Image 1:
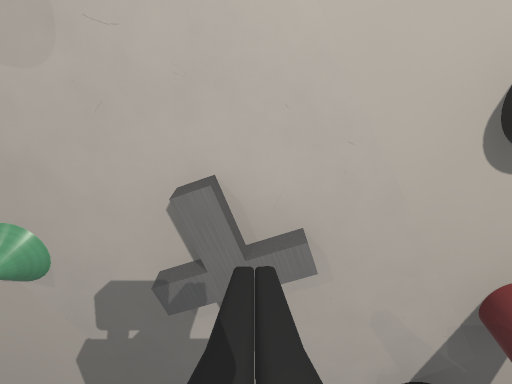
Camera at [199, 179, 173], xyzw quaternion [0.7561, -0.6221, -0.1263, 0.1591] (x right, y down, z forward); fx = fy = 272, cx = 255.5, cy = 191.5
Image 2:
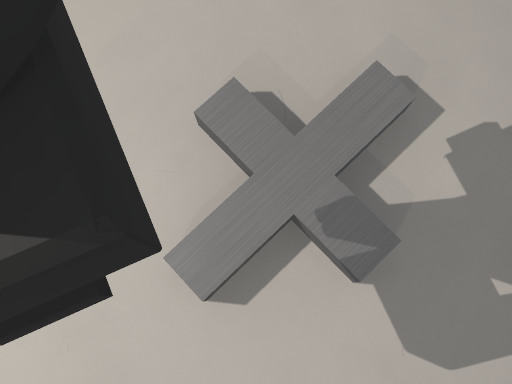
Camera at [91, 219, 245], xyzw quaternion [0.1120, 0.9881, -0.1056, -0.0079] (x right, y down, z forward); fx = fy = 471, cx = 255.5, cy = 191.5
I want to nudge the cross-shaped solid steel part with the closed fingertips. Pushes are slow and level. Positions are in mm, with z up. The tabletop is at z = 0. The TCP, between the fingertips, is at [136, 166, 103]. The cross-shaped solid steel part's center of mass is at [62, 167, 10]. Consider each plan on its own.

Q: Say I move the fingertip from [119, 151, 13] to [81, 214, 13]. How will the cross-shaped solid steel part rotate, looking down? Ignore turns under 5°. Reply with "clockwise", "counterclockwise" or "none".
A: counterclockwise

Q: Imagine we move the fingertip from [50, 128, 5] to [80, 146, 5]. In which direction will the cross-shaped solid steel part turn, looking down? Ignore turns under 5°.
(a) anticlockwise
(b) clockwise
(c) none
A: a

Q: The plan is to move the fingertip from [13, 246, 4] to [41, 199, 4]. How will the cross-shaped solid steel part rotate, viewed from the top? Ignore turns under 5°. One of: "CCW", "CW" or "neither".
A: neither

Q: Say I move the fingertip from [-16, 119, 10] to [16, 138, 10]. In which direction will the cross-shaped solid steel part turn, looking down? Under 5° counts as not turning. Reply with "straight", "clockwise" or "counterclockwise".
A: straight

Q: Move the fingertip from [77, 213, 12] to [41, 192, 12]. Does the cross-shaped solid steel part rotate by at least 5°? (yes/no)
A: yes

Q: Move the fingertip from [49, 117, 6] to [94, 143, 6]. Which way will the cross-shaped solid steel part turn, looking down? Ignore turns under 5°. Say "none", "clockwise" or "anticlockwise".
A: anticlockwise

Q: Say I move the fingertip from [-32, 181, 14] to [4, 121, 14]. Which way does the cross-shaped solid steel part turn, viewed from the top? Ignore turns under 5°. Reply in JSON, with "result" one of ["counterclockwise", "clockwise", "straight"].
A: {"result": "counterclockwise"}

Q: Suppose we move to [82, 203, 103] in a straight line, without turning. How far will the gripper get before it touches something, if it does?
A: All the way

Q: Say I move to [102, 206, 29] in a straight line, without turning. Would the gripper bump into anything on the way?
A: No.
